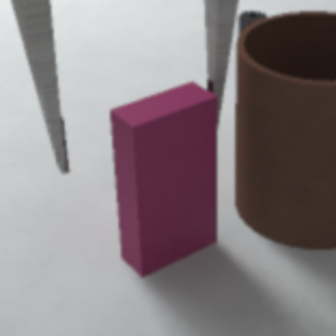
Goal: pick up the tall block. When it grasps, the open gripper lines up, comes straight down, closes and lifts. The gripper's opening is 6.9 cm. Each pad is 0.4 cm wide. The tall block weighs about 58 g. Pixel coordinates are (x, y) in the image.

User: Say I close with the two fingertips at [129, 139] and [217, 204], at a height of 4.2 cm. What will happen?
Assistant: It's held firmly, and lifts cleanly.
